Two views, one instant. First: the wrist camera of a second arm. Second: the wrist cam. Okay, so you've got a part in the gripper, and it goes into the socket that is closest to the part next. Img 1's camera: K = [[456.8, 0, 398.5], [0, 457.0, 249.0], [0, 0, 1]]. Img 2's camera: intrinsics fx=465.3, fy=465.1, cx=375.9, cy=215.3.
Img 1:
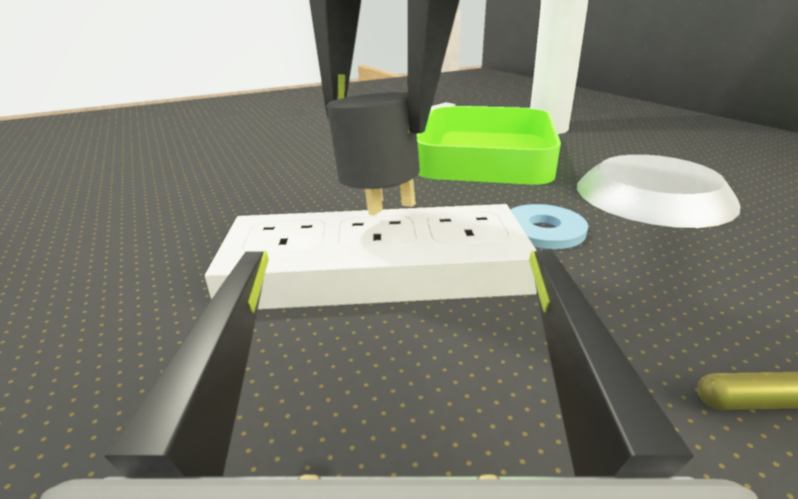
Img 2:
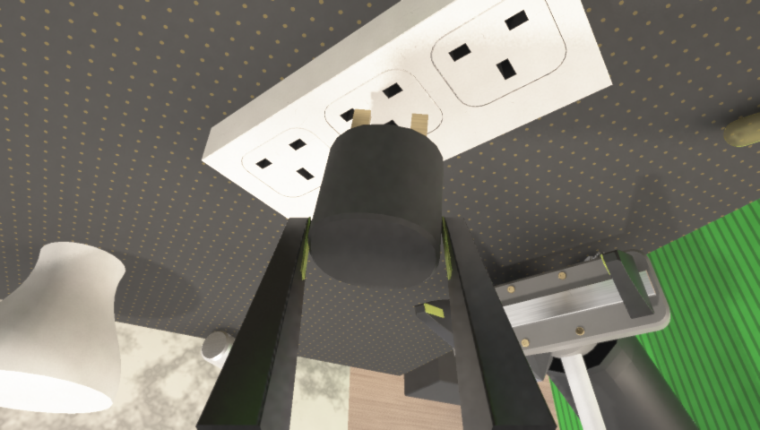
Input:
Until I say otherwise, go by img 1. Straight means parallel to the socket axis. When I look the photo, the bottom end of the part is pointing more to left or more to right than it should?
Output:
right

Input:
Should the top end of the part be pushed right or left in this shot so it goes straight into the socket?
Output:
Right.

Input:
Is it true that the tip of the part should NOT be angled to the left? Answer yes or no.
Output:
no

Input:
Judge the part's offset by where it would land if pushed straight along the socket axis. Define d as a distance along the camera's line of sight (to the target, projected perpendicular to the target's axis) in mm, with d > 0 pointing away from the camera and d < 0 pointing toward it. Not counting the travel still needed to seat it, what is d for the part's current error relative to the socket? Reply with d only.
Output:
1.2

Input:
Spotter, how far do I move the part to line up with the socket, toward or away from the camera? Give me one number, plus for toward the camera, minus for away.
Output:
+1.2 mm

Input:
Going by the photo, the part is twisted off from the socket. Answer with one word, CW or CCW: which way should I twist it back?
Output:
CCW

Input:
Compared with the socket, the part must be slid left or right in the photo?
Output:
Left

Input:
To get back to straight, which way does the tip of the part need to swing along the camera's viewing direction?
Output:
Away from the camera

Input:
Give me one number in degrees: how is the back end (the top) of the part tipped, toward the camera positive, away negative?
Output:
-5.3°
